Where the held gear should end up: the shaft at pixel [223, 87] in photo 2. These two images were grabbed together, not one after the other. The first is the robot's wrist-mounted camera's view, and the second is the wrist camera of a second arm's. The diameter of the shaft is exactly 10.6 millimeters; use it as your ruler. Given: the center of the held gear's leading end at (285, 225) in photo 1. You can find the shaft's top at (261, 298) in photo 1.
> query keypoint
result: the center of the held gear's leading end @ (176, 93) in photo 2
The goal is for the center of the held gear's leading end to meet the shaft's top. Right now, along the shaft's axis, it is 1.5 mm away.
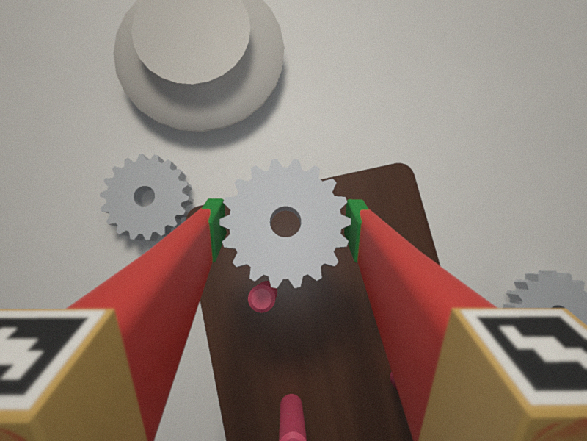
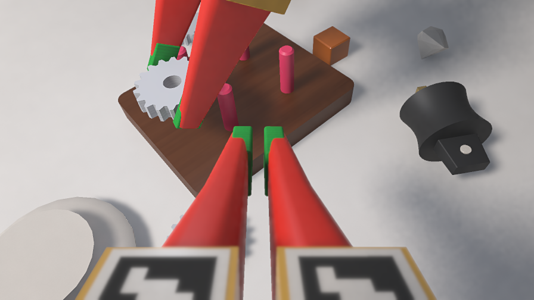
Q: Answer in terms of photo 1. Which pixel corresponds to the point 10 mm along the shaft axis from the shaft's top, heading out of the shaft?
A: (259, 301)

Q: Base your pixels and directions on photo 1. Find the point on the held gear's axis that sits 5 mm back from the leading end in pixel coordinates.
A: (285, 223)

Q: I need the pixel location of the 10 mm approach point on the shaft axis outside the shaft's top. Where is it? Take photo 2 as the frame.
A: (221, 75)

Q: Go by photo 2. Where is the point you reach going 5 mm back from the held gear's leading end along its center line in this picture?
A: (174, 87)

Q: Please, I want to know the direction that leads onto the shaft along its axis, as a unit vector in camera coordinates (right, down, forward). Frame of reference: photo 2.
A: [0.06, 0.60, 0.80]

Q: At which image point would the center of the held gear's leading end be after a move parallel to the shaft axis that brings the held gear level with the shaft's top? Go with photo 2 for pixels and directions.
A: (177, 94)

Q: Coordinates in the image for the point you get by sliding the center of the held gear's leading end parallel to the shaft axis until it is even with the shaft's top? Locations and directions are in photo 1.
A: (285, 225)
